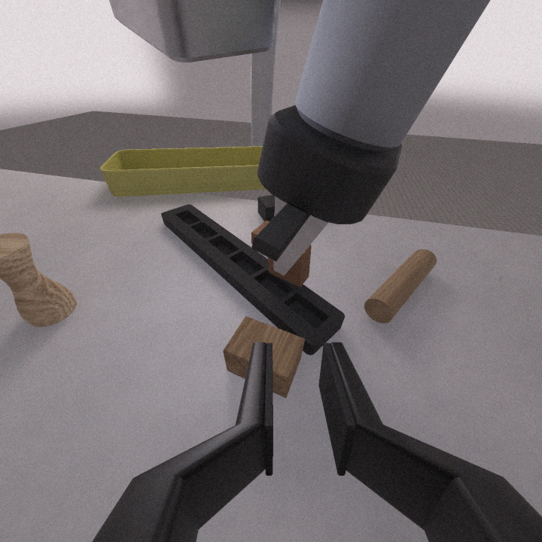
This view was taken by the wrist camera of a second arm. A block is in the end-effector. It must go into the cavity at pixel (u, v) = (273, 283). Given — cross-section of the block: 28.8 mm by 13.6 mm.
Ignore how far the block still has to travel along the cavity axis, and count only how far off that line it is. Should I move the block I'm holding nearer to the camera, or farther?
I should move it nearer.

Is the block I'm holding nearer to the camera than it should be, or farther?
It's farther than it should be.

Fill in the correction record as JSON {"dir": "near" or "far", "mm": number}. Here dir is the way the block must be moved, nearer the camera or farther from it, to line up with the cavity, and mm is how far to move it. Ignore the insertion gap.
{"dir": "near", "mm": 6.9}

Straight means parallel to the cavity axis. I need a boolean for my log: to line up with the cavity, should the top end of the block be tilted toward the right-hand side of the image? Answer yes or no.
yes

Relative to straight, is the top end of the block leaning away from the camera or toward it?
It leans 5 degrees toward the camera.

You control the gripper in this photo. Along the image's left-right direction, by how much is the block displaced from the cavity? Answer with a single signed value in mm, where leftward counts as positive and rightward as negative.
-11.7 mm

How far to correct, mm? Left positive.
11.7 mm

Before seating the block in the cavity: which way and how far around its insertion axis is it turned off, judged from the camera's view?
counterclockwise 12°

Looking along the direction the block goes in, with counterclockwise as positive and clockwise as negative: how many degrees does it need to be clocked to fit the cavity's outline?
-12°

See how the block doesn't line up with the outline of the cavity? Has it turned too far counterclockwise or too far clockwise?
counterclockwise

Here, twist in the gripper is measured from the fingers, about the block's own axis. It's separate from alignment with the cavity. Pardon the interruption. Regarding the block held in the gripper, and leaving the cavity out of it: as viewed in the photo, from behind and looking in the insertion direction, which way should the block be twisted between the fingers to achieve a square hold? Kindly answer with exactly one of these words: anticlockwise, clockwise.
anticlockwise

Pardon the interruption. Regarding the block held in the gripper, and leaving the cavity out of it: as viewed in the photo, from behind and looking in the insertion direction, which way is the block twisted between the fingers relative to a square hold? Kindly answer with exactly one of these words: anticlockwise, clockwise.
clockwise

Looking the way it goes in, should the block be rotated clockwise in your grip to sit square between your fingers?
No
